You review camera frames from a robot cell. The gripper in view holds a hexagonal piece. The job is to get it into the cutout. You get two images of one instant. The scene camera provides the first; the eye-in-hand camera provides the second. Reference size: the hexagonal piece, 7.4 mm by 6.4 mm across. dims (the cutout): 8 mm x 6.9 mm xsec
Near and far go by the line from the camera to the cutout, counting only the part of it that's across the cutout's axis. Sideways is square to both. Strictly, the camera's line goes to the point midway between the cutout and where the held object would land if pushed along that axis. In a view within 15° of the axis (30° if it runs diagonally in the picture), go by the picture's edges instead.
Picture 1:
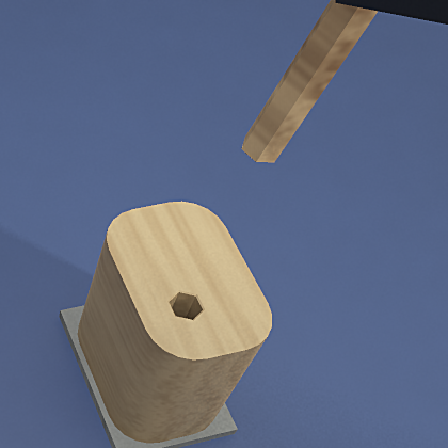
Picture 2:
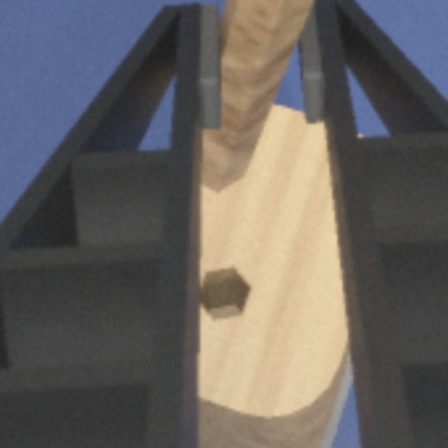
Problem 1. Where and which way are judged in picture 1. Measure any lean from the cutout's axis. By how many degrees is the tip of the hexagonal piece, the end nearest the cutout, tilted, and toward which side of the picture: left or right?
6° to the left

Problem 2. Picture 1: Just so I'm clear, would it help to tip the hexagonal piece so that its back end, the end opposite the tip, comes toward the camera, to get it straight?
Yes

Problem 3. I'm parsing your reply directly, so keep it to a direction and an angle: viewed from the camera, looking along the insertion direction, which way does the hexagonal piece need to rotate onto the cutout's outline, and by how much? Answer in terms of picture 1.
clockwise 22°

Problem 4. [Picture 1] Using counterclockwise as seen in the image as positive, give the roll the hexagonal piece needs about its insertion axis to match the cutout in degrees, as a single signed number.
-22
